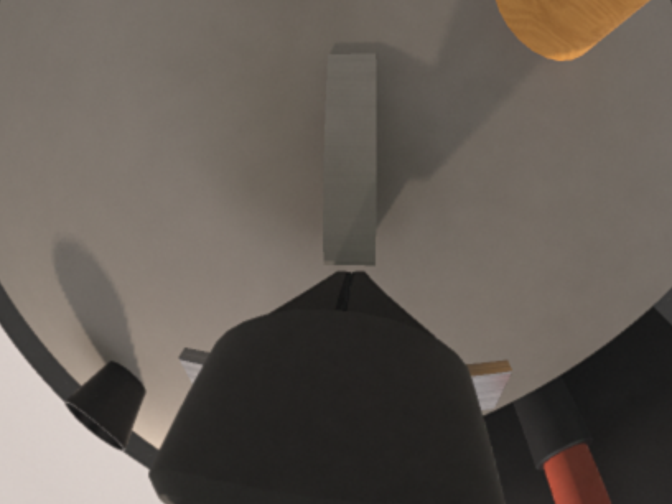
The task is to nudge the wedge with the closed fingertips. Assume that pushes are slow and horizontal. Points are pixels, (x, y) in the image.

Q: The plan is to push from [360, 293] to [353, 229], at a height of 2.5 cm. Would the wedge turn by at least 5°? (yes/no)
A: no
